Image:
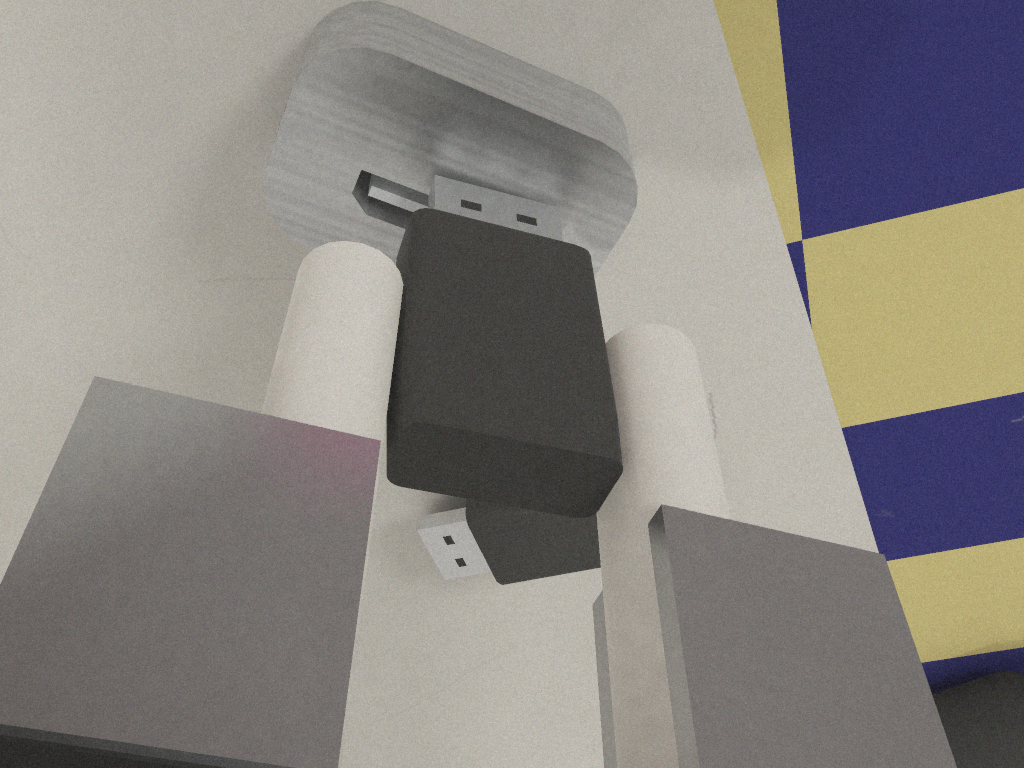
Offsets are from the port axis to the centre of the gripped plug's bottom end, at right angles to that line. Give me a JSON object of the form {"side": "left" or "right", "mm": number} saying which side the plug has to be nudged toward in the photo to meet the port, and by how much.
{"side": "left", "mm": 8}

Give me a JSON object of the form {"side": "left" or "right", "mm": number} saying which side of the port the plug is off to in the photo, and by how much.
{"side": "right", "mm": 8}

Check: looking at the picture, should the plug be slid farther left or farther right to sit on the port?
Farther left

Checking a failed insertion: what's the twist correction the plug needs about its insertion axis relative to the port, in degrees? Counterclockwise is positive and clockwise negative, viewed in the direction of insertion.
-6°

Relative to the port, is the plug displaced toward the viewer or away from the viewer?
Toward the viewer

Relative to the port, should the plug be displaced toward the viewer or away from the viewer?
Away from the viewer

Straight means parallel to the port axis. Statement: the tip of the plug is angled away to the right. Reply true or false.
false

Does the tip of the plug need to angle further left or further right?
Further right
